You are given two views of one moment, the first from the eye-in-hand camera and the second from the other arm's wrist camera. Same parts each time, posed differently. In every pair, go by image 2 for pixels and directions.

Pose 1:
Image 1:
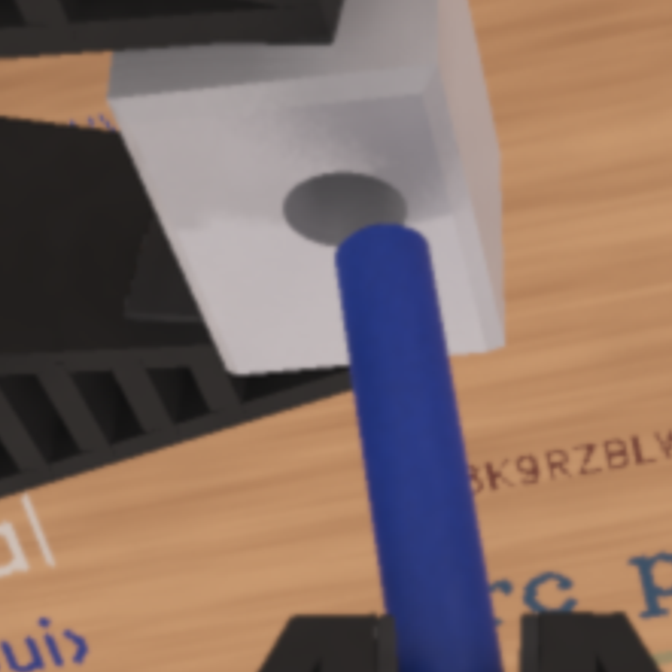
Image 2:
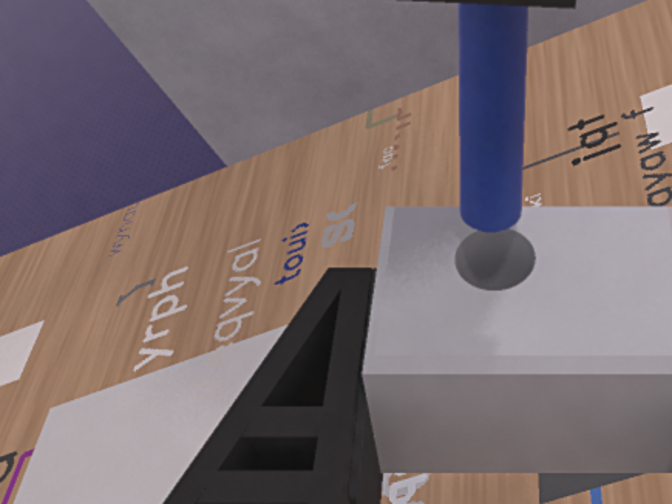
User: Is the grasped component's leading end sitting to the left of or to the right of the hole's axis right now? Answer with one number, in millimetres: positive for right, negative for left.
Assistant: 0

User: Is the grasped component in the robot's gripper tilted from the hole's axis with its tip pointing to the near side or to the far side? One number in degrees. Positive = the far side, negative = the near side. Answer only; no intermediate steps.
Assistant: -8

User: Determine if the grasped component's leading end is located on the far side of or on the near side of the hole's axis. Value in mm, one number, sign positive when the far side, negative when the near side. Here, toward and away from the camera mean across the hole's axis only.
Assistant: 2

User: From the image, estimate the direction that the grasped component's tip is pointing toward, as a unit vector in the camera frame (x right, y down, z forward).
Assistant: [-0.03, 0.83, 0.56]

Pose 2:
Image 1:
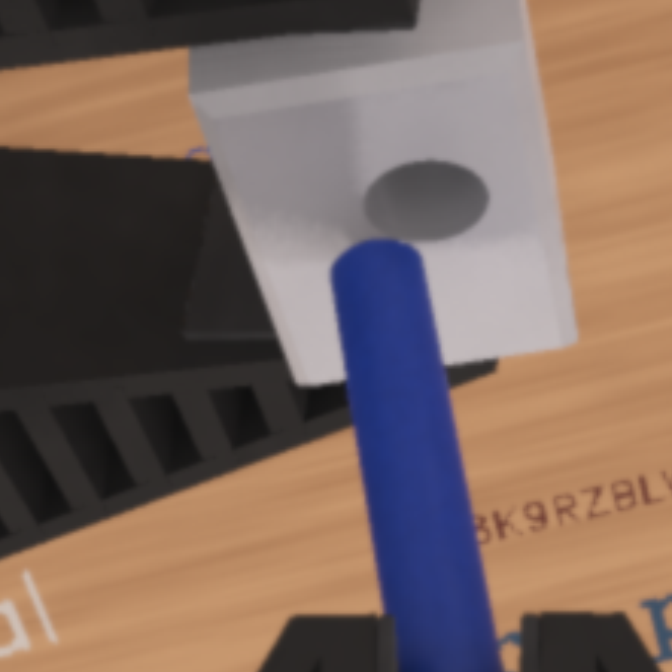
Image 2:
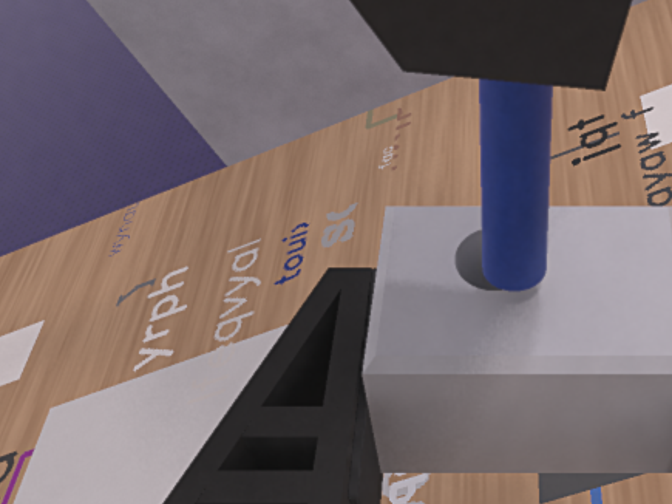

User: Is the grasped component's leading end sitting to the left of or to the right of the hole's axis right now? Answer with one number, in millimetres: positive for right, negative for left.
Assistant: 2

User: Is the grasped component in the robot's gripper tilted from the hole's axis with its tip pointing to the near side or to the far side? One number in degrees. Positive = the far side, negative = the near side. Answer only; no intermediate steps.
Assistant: -5

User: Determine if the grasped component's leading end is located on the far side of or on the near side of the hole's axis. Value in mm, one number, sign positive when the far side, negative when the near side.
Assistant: -4

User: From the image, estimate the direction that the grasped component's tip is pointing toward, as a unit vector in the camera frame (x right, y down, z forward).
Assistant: [-0.02, 0.80, 0.60]
